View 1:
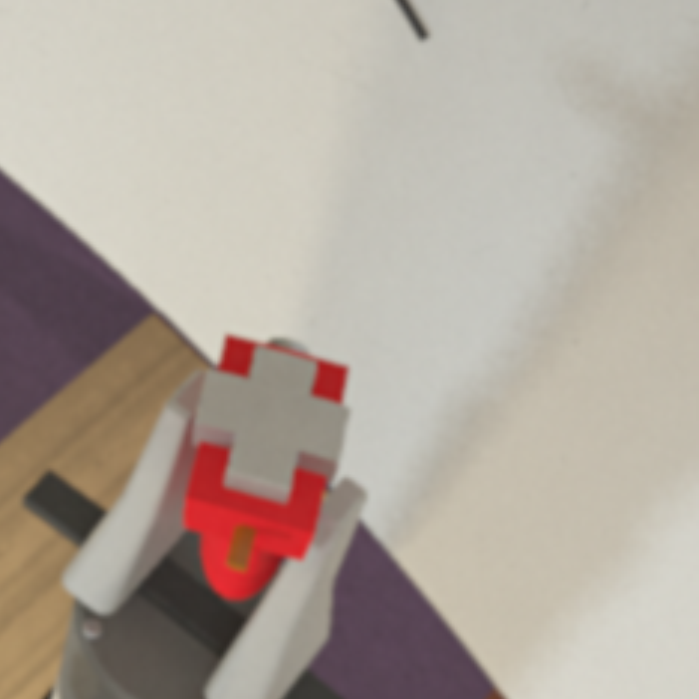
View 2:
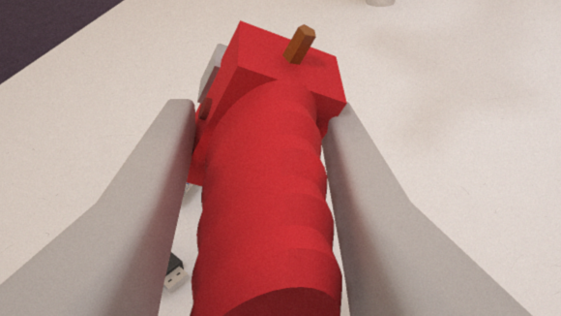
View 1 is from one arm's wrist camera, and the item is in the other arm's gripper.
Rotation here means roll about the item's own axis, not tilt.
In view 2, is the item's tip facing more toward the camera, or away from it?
away
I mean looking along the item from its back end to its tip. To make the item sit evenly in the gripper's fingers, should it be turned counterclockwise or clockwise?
counterclockwise
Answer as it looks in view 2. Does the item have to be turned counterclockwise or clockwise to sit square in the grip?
counterclockwise
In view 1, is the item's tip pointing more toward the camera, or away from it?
toward
